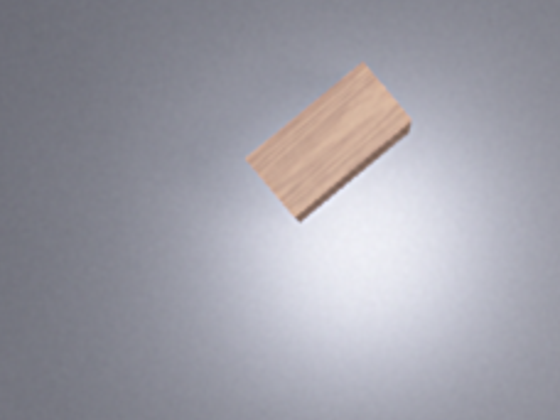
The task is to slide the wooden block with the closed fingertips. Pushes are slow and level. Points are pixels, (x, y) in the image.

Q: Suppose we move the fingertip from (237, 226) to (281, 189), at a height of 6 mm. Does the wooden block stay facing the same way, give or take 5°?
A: Yes.
